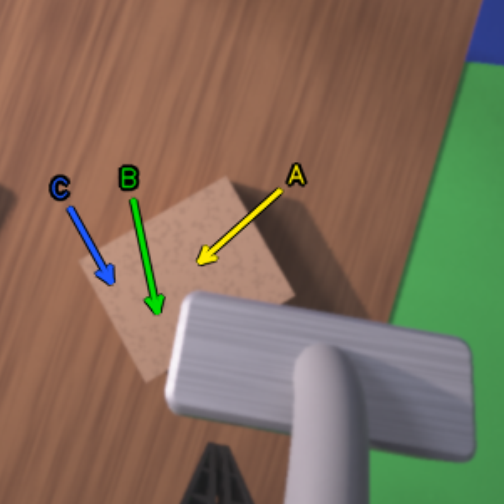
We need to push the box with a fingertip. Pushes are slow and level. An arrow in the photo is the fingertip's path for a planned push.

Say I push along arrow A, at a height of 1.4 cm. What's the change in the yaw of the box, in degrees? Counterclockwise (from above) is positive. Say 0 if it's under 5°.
0
